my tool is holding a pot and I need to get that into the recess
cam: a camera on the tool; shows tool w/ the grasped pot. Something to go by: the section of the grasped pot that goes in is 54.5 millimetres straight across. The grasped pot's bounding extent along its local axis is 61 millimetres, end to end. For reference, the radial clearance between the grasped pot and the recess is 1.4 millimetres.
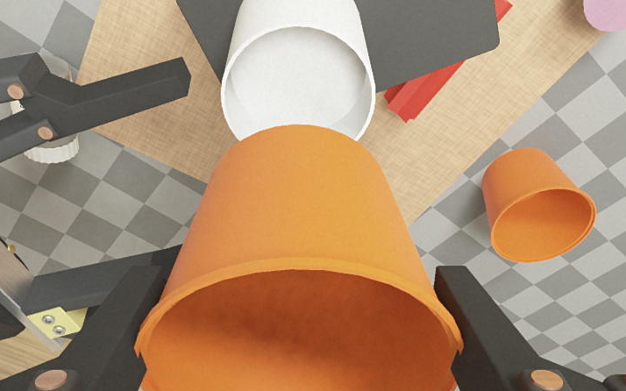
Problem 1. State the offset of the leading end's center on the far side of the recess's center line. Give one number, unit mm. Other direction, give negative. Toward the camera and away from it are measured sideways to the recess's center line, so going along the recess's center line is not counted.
0.1
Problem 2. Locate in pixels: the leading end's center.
(298, 204)
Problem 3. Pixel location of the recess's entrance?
(298, 101)
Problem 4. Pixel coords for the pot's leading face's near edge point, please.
(298, 124)
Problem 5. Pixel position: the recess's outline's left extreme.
(224, 101)
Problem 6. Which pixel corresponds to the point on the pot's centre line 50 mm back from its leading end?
(298, 338)
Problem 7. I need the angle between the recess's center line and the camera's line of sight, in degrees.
28 degrees
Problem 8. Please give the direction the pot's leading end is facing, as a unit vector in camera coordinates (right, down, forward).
[0.00, -0.71, 0.71]
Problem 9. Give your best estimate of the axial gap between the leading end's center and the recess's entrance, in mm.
63.4 mm
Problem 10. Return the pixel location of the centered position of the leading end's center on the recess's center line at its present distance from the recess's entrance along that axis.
(298, 204)
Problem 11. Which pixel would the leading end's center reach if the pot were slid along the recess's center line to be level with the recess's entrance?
(298, 102)
